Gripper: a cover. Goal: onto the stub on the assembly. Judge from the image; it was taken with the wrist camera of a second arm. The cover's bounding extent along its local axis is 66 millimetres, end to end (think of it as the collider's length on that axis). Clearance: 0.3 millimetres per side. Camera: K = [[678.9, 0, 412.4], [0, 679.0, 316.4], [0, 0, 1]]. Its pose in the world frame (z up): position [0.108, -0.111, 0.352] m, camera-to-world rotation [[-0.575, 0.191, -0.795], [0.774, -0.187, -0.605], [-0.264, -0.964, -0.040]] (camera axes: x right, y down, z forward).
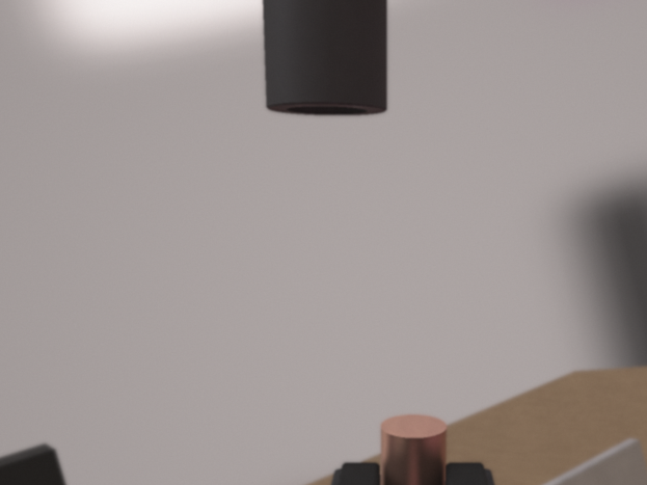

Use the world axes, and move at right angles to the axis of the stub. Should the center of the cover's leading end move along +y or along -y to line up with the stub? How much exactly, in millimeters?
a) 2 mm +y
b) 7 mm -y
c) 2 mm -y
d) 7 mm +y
d

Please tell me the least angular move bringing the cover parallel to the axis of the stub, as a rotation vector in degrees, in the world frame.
[0, 0, 0]

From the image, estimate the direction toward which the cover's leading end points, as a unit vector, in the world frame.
[0.03, -0.31, -0.95]

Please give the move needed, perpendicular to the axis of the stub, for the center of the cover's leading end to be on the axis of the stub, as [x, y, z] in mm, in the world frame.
[-14.0, 7.2, -2.8]

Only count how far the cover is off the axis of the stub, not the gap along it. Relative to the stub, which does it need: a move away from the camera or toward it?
away

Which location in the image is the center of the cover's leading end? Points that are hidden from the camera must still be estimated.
(327, 110)

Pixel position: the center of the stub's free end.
(413, 425)

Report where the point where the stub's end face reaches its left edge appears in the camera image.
(380, 426)

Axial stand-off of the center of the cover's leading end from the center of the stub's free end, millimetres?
56 mm

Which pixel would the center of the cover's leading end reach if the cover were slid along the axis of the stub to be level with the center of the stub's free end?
(332, 439)

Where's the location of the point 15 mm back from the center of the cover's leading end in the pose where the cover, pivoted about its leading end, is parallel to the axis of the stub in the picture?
(325, 11)

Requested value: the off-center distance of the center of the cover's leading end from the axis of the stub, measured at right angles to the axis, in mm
16 mm
